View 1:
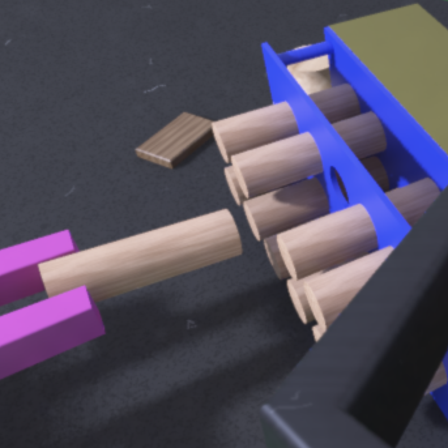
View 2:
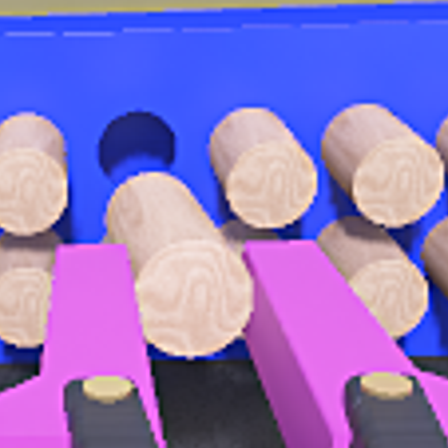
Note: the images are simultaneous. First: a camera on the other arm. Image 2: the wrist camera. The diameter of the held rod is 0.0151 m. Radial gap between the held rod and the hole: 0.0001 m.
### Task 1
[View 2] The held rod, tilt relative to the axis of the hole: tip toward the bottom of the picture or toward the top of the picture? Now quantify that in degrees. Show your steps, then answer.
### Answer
Tip at (151, 218)
50 mm back along its center line: (191, 297)
If it were straight, that would be at (181, 333)
The difference has a component of 35.4 px toward the top of the picture
At about 7.45 px/mm, that's 35.4 / 7.45 = 4.8 mm
Its back end leans asin(4.8 / 50) = 6° that way, so its tip points toward the bottom of the picture
=> 6 degrees down
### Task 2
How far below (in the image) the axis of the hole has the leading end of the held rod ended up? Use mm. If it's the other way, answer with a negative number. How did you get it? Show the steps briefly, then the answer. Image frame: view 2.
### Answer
Tip at (151, 218), hole at (137, 151)
Gap along the axis ≈ 36.1 mm
Pushed straight in, it lands at (136, 163)
Its miss has a component of 12.6 px toward the bottom of the picture
Scale that way ≈ 5.23 px/mm
Offset = 12.6 / 5.23 = 2.4 mm
=> 2.4
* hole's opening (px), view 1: (339, 187)
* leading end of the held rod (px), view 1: (233, 231)
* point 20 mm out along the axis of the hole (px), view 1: (281, 208)
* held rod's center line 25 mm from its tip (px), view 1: (148, 258)
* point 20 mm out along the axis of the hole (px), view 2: (144, 178)
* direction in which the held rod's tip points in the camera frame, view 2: [0.03, -0.35, 0.94]
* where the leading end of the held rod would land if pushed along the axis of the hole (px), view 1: (339, 192)
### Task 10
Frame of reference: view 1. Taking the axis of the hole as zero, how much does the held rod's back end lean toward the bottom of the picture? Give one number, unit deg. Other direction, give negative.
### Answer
-3
